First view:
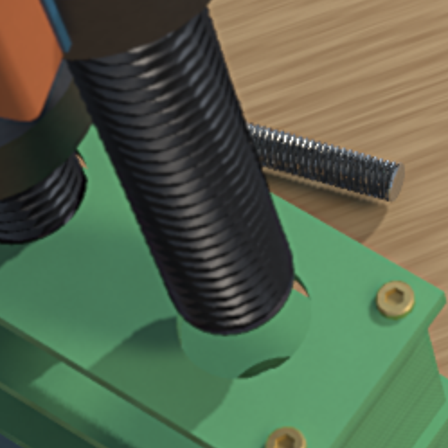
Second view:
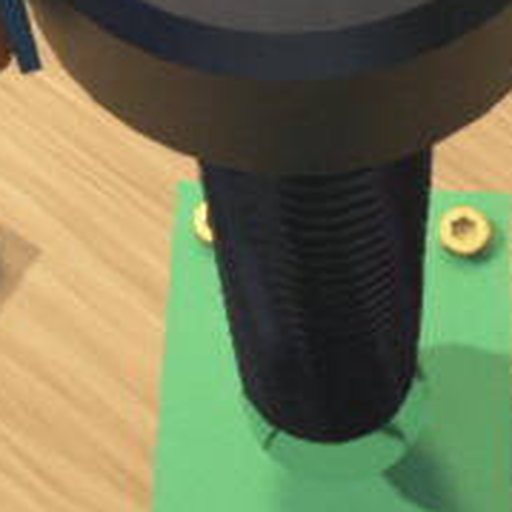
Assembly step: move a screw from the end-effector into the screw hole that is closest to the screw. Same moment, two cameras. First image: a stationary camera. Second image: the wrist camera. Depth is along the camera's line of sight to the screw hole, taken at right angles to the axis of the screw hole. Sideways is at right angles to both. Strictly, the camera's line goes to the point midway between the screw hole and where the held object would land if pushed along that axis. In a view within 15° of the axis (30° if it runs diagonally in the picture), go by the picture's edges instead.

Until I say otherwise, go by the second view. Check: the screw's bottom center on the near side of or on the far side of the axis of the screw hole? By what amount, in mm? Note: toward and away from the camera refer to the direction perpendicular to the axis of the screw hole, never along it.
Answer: 0 mm
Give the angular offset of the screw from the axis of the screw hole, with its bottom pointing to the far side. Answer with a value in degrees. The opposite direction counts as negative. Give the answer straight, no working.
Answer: 0
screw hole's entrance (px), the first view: (244, 317)
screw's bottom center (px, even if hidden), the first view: (233, 280)
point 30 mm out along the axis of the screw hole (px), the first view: (211, 230)
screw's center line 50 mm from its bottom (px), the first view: (171, 122)
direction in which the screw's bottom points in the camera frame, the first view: [0.00, 0.55, 0.84]
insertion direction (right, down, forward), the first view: [0.00, 0.55, 0.84]
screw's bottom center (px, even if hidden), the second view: (327, 357)
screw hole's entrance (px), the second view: (334, 388)
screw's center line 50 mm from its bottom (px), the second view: (316, 186)
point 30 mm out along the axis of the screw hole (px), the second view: (329, 301)
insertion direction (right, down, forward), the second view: [0.09, 0.50, 0.86]
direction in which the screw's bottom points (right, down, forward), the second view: [0.09, 0.49, 0.86]
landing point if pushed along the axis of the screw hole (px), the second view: (329, 389)
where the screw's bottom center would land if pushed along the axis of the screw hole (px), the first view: (245, 313)
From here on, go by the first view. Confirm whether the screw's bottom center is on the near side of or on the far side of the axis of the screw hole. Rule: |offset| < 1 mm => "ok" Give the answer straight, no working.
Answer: ok
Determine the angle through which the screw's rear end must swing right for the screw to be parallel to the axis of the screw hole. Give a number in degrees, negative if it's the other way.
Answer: 0
